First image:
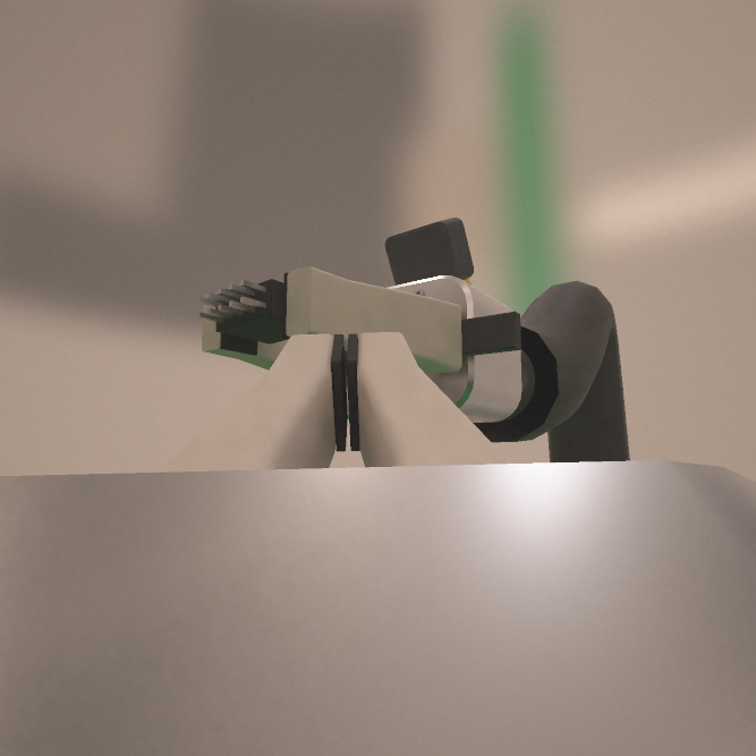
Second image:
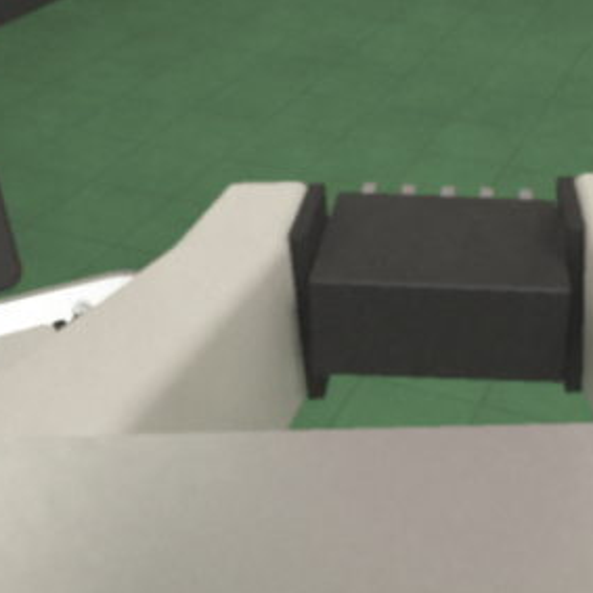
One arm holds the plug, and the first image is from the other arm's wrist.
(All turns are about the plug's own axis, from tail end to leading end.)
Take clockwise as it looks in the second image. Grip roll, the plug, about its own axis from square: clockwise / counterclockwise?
Clockwise
